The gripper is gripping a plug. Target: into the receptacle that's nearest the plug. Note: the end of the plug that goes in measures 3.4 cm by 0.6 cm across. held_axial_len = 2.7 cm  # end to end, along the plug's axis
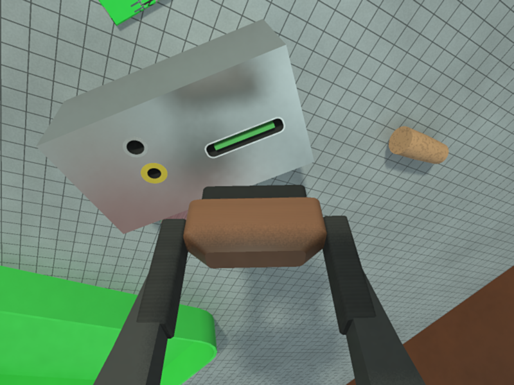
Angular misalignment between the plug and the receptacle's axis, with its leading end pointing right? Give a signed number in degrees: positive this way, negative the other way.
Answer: 10
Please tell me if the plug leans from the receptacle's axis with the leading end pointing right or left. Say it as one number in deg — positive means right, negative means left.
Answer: 10
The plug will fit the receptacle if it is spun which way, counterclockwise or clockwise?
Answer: counterclockwise
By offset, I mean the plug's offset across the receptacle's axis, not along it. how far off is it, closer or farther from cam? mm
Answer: closer, 2.0 mm
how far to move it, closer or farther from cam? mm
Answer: farther, 2.0 mm
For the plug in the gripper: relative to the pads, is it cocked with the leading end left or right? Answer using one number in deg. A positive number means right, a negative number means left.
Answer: 0
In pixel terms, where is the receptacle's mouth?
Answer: (244, 138)
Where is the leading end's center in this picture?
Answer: (254, 191)
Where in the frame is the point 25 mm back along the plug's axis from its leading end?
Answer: (255, 253)
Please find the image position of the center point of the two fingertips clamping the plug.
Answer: (254, 226)
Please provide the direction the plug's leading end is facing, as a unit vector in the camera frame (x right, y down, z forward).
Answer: [-0.02, -0.69, 0.72]
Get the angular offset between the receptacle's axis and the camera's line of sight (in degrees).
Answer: 32°
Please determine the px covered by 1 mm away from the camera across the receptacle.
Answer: 2.0
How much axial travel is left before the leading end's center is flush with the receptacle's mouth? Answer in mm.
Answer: 36.8 mm
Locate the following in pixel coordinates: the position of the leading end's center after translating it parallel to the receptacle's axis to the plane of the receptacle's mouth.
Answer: (238, 135)
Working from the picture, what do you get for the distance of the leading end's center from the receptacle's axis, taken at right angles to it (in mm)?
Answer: 3.2 mm
